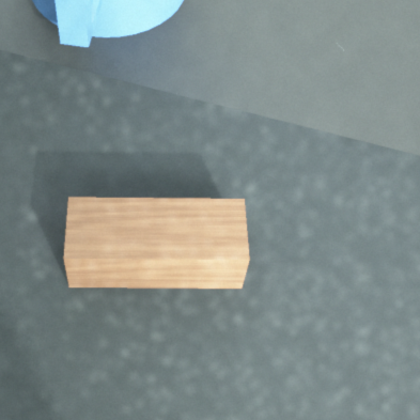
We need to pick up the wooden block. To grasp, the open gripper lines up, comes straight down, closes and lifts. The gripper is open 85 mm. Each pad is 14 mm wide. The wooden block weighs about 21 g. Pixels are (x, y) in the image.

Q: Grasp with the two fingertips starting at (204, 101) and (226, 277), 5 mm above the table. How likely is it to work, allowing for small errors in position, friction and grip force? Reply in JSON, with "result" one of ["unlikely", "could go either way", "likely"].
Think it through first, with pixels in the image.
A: Way in: a finger hits the wooden block at (249, 254).
Answer: {"result": "unlikely"}
